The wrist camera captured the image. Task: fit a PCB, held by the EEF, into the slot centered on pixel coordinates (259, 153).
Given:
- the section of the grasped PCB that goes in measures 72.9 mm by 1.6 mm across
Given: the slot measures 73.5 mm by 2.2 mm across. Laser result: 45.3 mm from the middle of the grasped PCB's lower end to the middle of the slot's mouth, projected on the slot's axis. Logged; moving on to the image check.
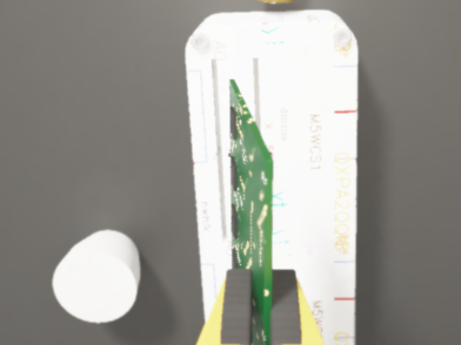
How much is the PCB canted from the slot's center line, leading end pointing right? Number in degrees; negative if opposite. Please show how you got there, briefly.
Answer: Leading end at [233, 198]
50 mm back along its center line: [262, 309]
If it were straight, that would be at [216, 308]
The difference has a component of 46.1 px right
At about 4.82 px/mm, that's 46.1 / 4.82 = 9.6 mm
Its rear end leans asin(9.6 / 50) = 11° that way, so its leading end points left
=> -11

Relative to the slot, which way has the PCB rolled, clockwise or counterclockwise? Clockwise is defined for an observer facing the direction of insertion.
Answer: Clockwise

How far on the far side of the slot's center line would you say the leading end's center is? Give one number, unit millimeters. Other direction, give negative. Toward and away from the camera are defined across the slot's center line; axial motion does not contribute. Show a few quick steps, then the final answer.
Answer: Leading end at [233, 198], slot at [259, 153]
Gap along the axis ≈ 45.3 mm
Pushed straight in, it lands at [241, 143]
Its miss has a component of 8.9 px towards the camera
Scale that way ≈ 2.52 px/mm
Offset = 8.9 / 2.52 = 3.5 mm
=> -3.5

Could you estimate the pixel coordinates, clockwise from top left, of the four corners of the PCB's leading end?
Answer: [228, 84], [234, 83], [236, 300], [231, 300]

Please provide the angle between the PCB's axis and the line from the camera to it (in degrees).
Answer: 28°

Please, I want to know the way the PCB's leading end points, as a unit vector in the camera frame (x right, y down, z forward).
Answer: [-0.17, -0.28, 0.94]

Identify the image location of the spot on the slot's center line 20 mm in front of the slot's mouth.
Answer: [257, 176]
